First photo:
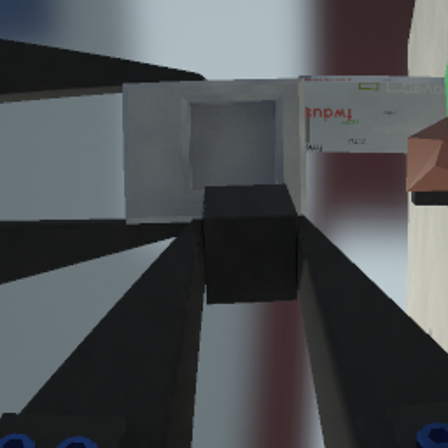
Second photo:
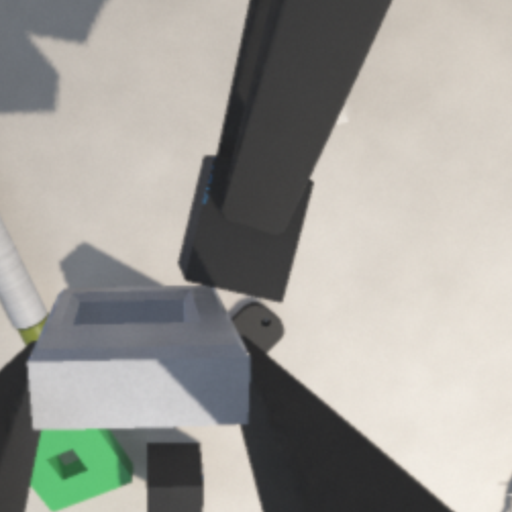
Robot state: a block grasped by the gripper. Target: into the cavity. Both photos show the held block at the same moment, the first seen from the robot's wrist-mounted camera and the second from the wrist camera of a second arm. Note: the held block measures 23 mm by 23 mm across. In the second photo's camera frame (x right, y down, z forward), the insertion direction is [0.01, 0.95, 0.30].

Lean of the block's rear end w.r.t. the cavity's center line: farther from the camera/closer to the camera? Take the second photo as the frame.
farther
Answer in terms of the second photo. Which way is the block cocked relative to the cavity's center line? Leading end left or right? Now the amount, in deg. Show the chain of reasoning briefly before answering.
Leading end at (226, 283)
10 mm back along its center line: (237, 242)
If it were straight, that would be at (227, 241)
The difference has a component of 9.9 px right
At about 4.21 px/mm, that's 9.9 / 4.21 = 2.4 mm
Its rear end leans asin(2.4 / 10) = 14° that way, so its leading end points left
=> left, 14 degrees
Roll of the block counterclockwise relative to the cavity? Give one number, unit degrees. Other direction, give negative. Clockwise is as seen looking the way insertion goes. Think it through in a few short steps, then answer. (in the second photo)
Across its leading end, its midline runs from (182, 273) to (270, 293)
Matched to the cavity, that would run from (182, 273) to (270, 293)
So it's rolled about 0°
=> 0
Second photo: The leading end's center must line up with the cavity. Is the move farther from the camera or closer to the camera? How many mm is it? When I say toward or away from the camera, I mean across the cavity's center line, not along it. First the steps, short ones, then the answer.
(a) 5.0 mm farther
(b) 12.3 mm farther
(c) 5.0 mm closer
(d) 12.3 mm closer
Leading end at (226, 283), cavity at (131, 305)
Gap along the axis ≈ 4.2 mm
Pushed straight in, it lands at (226, 300)
Its miss has a component of 5.2 px farther from the camera
Scale that way ≈ 1.04 px/mm
Offset = 5.2 / 1.04 = 5.0 mm
=> c
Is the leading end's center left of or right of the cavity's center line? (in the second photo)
right
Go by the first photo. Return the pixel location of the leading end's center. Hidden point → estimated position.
(246, 223)
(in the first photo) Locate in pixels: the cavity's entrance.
(232, 144)
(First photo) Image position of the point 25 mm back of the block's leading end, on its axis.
(250, 255)
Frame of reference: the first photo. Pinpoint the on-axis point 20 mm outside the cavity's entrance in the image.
(230, 141)
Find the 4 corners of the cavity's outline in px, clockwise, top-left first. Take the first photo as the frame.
(187, 101), (275, 99), (277, 187), (189, 190)
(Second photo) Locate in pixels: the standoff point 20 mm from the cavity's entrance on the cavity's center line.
(129, 220)
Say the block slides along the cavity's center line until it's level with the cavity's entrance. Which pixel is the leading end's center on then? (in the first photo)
(246, 221)
